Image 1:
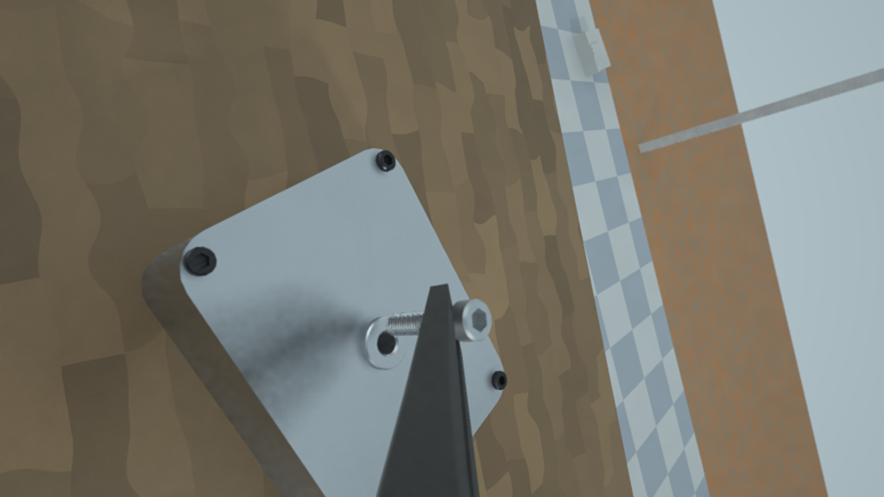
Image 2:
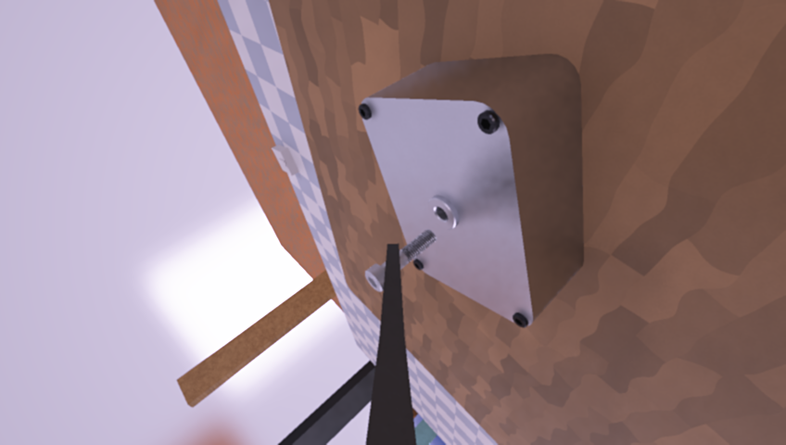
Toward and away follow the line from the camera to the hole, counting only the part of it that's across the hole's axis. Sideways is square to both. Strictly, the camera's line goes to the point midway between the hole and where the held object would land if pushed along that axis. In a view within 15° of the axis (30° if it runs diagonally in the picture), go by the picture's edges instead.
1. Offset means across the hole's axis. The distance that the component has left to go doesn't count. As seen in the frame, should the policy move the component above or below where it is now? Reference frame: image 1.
Below

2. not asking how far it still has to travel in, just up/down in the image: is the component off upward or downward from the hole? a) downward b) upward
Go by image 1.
b

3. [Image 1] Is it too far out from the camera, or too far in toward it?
Too far in toward the camera, 2.8 mm.

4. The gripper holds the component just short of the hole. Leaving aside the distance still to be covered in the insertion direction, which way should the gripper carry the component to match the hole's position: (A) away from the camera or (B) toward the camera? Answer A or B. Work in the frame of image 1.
A
